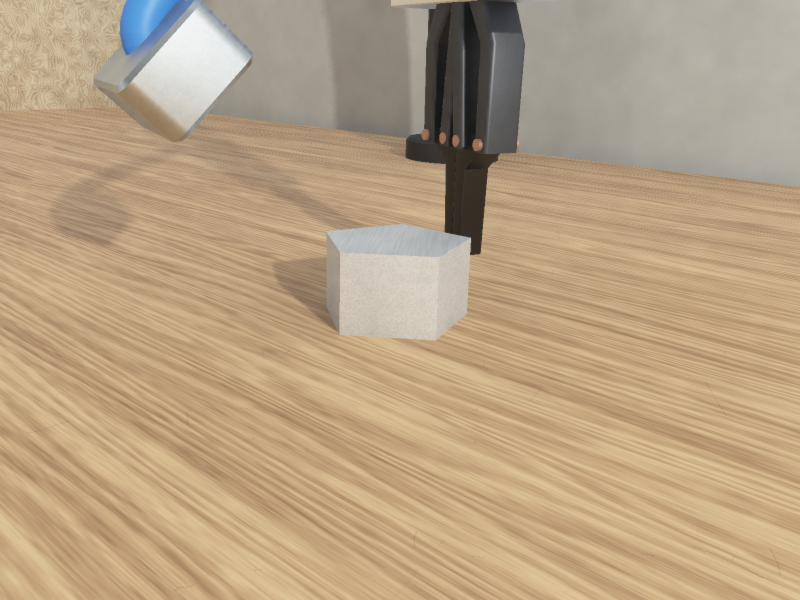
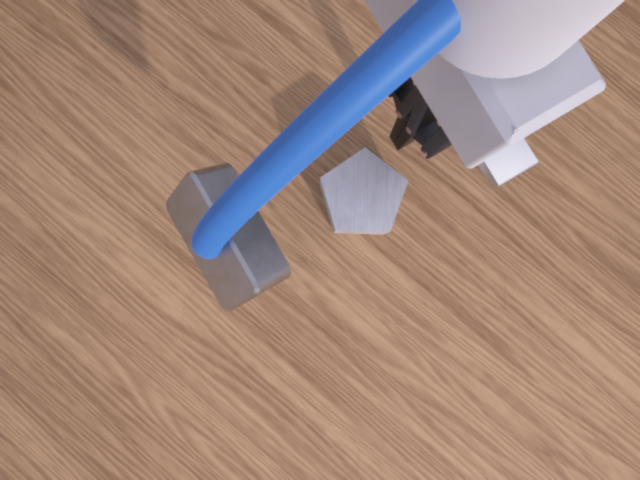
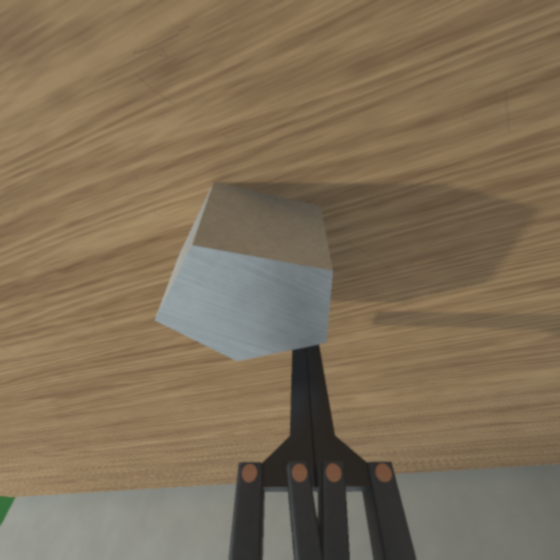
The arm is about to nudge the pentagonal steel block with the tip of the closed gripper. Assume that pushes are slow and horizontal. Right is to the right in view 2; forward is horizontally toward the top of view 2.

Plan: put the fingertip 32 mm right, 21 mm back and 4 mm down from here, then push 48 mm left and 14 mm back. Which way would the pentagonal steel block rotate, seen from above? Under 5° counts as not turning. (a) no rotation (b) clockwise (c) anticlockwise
a
